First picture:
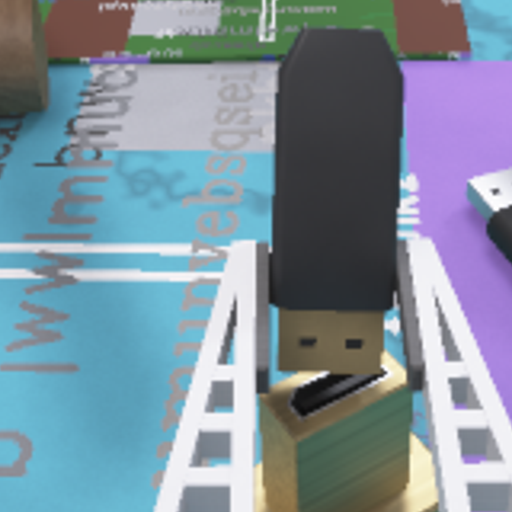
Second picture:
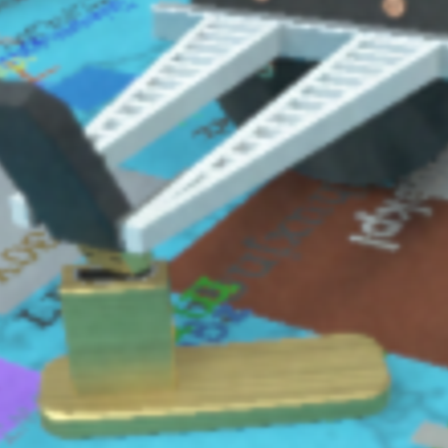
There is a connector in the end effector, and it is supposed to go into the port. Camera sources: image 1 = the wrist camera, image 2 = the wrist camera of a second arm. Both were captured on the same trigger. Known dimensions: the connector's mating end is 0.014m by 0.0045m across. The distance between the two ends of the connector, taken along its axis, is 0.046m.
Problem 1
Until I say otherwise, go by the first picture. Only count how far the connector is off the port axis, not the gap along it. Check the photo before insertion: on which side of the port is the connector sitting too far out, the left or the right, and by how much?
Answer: The left, 1.0 mm
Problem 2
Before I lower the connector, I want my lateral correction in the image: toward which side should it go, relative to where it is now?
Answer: The right.
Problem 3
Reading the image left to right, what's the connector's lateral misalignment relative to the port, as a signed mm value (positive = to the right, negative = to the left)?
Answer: -1.0 mm
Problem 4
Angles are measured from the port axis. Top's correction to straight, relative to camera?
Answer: 28° toward the camera.
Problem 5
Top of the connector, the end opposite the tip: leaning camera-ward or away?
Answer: Away
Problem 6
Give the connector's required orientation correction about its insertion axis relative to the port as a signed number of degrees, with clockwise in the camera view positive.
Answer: -32°
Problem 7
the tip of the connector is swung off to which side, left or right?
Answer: left
